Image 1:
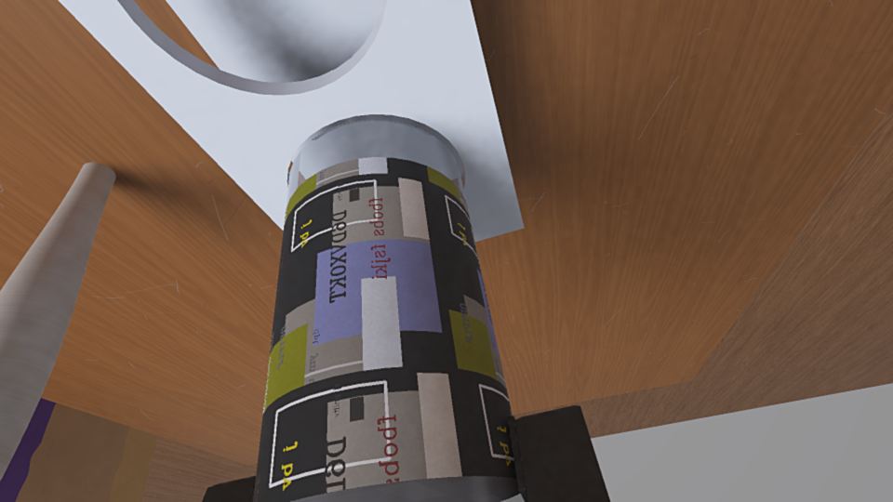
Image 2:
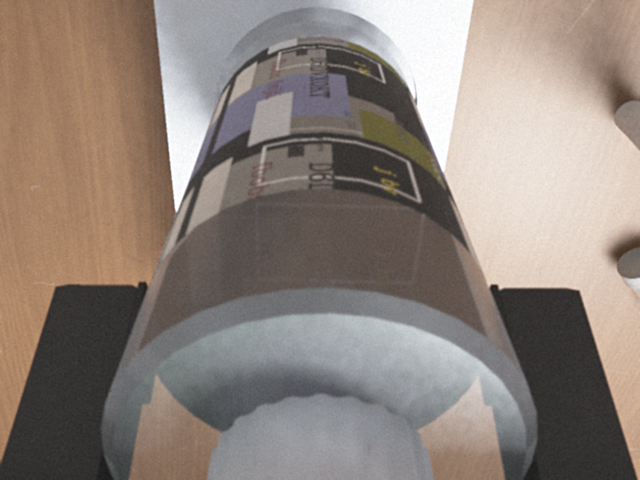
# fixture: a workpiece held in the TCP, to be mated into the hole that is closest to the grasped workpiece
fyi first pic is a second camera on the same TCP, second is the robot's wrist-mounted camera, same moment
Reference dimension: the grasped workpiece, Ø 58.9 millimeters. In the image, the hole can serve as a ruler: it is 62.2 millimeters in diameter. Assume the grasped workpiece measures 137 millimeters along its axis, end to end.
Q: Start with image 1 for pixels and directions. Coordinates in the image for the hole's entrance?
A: (379, 188)
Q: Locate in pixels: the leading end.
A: (377, 185)
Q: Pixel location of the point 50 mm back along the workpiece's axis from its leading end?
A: (384, 309)
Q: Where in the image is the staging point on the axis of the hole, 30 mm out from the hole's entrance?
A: (383, 255)
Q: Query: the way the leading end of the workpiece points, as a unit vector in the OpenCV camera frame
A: [-0.12, -0.80, 0.59]
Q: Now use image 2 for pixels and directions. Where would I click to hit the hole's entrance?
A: (316, 113)
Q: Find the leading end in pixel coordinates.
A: (316, 118)
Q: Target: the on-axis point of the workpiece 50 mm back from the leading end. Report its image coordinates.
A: (317, 197)
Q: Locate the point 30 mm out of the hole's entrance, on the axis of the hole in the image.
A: (316, 155)
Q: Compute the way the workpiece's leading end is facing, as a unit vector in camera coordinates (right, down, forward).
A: [-0.01, -0.55, 0.84]
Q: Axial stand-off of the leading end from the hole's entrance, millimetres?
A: 0 mm
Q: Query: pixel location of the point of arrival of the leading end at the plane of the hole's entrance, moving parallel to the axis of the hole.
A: (316, 117)
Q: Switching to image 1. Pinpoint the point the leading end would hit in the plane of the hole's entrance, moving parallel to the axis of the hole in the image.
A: (377, 185)
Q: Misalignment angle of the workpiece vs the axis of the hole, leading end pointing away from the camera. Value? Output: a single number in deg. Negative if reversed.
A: -0.1
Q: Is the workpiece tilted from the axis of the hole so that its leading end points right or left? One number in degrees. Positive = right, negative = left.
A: 0.0
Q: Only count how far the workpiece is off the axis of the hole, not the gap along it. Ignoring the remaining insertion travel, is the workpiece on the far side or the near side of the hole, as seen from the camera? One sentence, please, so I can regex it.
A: It is on the near side.
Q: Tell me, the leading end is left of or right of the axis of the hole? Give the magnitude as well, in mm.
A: Left, 1 mm
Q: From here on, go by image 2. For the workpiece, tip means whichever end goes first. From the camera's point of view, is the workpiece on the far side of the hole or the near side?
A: The far side
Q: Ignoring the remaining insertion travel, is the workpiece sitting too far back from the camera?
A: Yes.
